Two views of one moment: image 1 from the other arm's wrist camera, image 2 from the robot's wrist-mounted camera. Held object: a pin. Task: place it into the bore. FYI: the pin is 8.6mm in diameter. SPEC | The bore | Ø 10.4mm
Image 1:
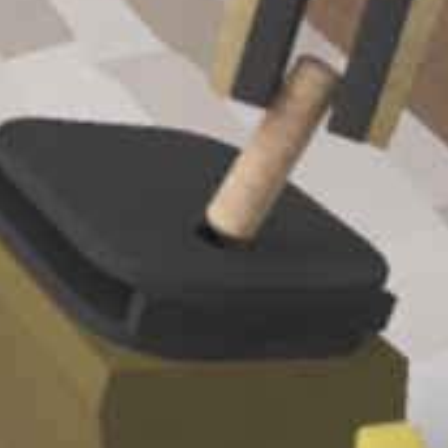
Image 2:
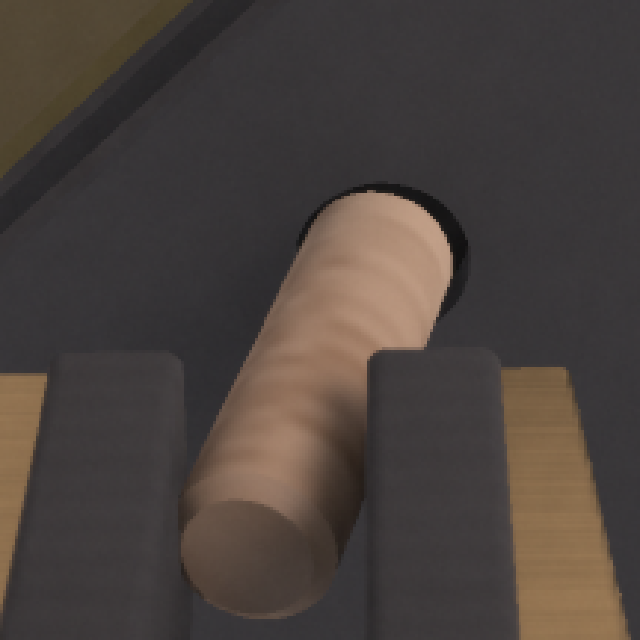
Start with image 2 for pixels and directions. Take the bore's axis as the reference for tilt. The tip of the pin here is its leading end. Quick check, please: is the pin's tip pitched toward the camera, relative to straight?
Yes
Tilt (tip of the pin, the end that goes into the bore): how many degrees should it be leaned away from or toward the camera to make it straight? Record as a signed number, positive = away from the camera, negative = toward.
1.9°
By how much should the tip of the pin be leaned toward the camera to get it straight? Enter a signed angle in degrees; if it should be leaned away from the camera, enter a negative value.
-1.9°
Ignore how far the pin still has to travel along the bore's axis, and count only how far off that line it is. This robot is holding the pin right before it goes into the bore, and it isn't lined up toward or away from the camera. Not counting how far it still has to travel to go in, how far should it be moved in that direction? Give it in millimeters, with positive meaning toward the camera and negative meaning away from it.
-2 mm
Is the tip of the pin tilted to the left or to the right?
The tip is tilted to the right.
